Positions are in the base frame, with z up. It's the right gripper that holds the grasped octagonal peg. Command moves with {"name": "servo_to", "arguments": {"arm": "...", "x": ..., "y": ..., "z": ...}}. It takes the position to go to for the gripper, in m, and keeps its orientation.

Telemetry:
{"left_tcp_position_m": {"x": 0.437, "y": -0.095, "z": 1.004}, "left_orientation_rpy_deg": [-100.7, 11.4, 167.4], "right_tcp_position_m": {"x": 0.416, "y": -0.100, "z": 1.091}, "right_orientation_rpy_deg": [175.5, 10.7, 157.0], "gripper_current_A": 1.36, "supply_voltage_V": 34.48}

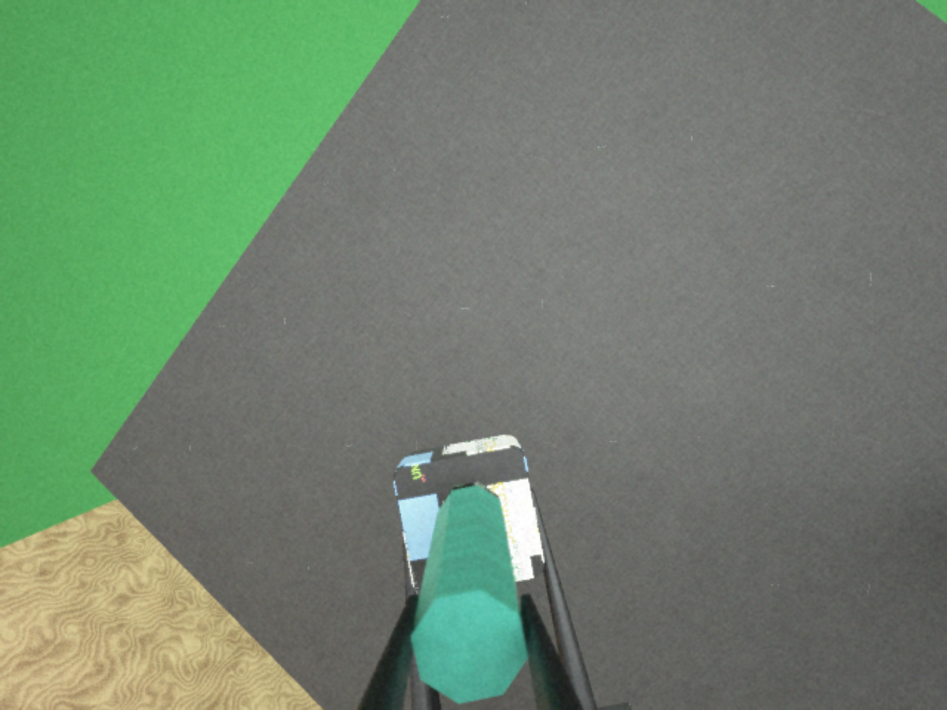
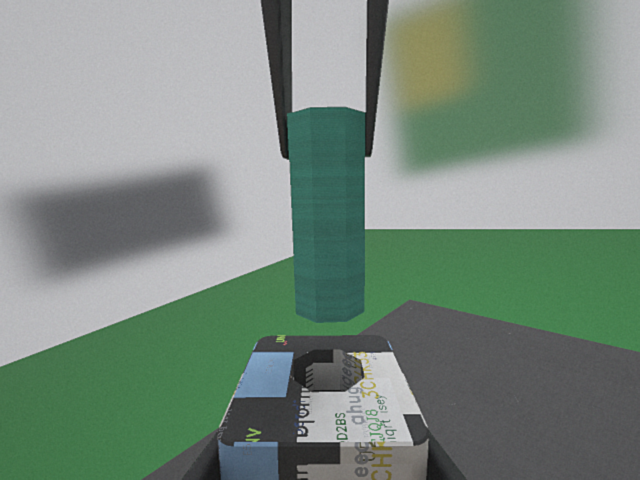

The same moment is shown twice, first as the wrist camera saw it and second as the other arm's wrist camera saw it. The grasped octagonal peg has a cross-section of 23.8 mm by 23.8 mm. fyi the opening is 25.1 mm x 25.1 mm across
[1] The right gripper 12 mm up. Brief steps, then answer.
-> Now at {"x": 0.416, "y": -0.100, "z": 1.091}
Move by {"x": 0.000, "y": 0.000, "z": 0.012}
x: 0.416 + 0.000 = 0.416
y: -0.100 + 0.000 = -0.100
z: 1.091 + 0.012 = 1.103
Final answer: {"name": "servo_to", "arguments": {"arm": "right", "x": 0.416, "y": -0.100, "z": 1.103}}
